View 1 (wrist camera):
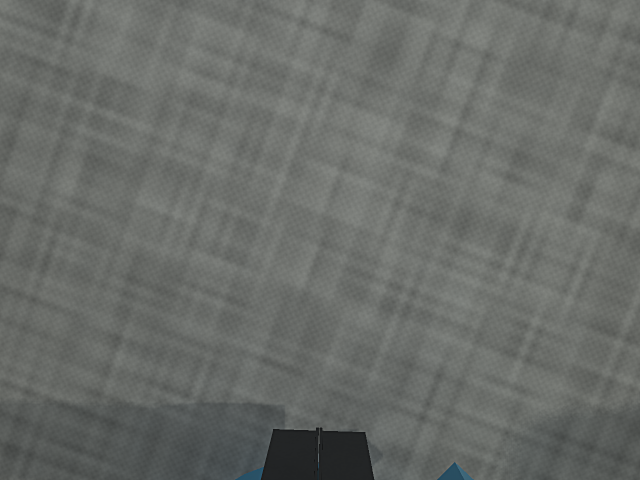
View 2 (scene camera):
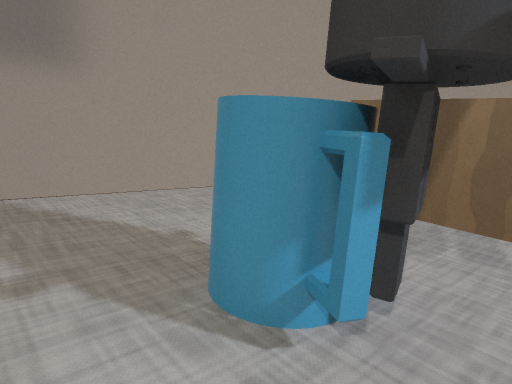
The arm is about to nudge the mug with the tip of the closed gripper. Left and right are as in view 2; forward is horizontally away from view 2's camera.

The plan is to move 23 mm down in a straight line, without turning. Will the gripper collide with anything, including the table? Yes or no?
Yes
